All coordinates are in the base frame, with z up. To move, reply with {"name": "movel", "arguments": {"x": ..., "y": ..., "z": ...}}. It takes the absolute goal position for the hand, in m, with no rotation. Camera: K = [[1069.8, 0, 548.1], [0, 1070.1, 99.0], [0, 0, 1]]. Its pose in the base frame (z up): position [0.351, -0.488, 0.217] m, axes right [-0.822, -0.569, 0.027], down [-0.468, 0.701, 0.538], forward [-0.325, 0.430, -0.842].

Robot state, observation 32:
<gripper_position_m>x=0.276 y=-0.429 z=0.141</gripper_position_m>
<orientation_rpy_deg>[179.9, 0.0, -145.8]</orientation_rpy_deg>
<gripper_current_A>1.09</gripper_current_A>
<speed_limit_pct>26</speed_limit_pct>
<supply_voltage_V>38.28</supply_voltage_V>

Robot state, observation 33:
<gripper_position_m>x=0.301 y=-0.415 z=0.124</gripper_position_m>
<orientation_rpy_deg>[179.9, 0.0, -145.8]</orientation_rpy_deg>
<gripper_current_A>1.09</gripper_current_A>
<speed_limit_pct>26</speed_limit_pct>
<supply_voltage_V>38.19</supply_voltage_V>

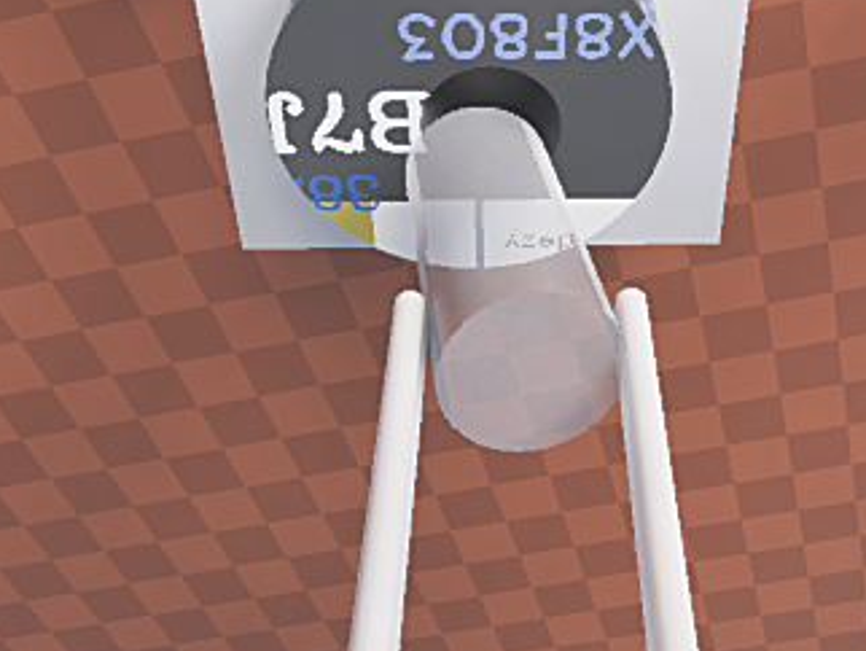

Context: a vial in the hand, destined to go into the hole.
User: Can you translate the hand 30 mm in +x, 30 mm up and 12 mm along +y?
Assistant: {"name": "movel", "arguments": {"x": 0.331, "y": -0.403, "z": 0.154}}
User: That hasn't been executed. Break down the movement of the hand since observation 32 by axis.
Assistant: x=0.025 y=0.014 z=-0.017
